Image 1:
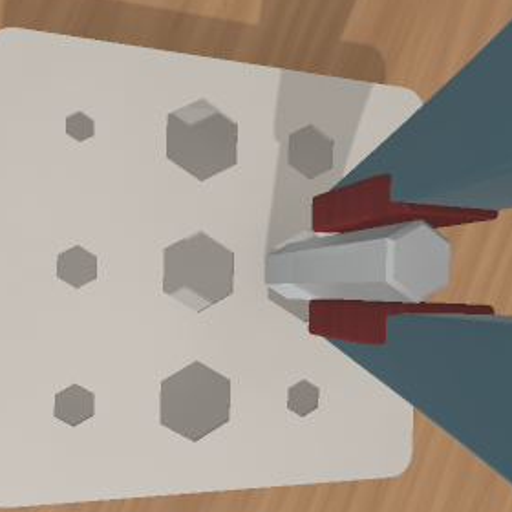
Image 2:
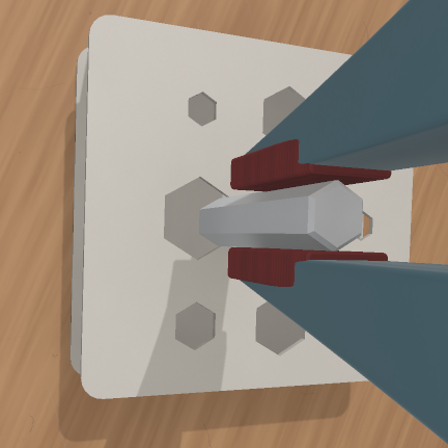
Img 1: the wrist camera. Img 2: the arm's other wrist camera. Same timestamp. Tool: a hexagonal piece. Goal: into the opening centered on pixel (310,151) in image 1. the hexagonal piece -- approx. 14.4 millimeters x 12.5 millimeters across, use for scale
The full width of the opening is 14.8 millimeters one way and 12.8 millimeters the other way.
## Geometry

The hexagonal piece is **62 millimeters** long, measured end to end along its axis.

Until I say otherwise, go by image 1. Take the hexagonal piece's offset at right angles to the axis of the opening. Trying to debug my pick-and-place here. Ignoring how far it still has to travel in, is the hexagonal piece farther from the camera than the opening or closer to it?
Closer
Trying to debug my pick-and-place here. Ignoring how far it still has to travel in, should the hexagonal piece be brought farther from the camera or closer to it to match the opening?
Farther
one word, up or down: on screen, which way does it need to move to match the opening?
up
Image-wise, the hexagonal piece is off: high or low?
Low
